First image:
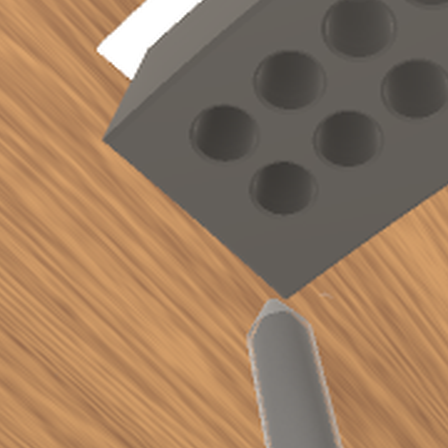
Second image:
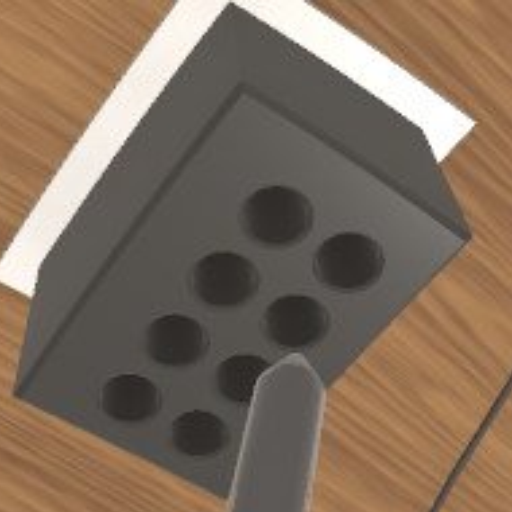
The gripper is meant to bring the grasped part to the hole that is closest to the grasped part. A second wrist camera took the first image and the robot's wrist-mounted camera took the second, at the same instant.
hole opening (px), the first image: x=283, y=190
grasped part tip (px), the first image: x=273, y=305
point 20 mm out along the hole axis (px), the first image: x=279, y=231
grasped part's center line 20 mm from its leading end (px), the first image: x=287, y=371
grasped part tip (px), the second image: x=296, y=360
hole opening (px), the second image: x=276, y=217
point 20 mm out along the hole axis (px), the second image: x=283, y=260
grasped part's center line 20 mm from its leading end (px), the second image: x=283, y=427
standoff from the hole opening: 52.5 mm
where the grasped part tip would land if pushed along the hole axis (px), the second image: x=276, y=226
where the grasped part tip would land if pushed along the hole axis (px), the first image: x=285, y=181

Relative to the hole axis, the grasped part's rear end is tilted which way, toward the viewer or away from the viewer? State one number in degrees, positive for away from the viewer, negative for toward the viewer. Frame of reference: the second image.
-2

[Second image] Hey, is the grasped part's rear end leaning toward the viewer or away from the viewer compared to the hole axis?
toward

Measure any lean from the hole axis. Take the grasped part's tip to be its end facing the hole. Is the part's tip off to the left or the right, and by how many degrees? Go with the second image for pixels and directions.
The right, 10°

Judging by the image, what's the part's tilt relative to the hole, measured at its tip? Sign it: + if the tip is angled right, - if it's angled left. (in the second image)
10°

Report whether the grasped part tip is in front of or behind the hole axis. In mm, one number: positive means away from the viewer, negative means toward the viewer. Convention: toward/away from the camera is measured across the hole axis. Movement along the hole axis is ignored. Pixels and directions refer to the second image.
2.2

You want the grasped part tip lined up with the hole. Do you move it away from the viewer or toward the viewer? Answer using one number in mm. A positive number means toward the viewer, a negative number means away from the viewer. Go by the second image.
2.2
